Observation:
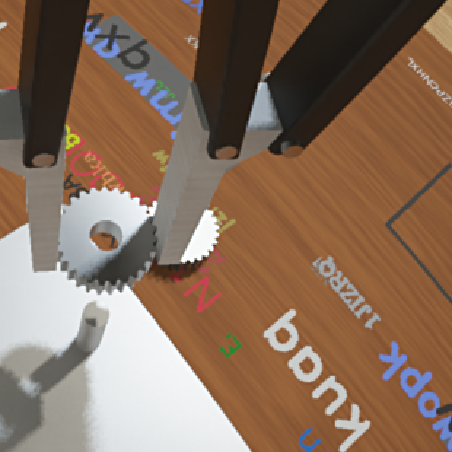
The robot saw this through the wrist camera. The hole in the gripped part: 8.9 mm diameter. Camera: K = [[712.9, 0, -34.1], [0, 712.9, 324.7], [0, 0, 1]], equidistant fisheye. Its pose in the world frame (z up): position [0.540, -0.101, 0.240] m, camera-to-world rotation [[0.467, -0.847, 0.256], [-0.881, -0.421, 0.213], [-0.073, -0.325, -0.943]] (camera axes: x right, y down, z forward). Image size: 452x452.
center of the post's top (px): x=96, y=313
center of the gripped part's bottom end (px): x=103, y=247
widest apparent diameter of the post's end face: 28 px
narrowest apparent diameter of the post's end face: 26 px
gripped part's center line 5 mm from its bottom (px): x=104, y=241
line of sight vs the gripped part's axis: 20°
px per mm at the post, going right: 3.2
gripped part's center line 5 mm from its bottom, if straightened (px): x=105, y=239
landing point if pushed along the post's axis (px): x=93, y=286

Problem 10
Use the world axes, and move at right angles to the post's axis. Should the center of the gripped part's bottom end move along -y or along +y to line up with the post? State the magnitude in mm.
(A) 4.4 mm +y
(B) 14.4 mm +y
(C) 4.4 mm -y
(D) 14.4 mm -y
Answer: C

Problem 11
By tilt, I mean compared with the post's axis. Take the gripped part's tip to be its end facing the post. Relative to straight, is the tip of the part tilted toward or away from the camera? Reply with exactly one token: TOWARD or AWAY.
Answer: AWAY

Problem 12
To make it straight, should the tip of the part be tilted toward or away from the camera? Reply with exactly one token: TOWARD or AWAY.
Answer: TOWARD

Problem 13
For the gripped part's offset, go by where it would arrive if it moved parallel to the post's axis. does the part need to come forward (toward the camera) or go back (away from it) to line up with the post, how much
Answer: forward, 8.5 mm

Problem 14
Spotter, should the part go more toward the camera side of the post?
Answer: Yes

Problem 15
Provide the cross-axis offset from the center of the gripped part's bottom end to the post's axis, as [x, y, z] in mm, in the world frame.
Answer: [-7.8, -4.4, 0.0]

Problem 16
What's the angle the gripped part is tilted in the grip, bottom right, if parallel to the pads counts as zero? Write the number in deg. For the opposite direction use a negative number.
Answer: 2

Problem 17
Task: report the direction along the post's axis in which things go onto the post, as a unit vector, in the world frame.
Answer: [0.00, 0.00, -1.00]

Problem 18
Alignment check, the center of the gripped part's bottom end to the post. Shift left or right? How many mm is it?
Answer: 3.0 mm right

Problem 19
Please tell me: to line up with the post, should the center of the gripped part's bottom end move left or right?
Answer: right
